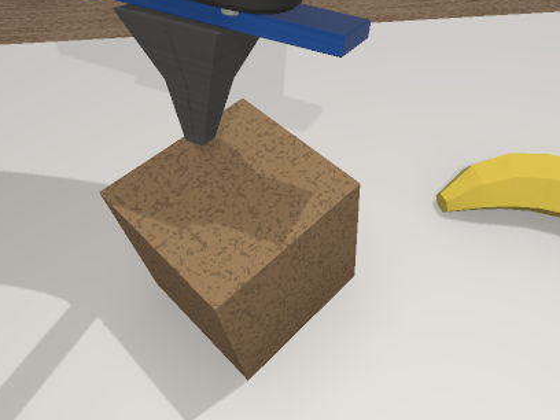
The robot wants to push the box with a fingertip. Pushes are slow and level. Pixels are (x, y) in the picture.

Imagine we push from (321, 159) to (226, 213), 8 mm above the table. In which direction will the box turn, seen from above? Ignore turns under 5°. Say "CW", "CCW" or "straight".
CCW

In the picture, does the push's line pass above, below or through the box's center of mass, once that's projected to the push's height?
Above it

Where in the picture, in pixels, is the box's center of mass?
(245, 240)

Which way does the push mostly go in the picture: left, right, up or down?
left
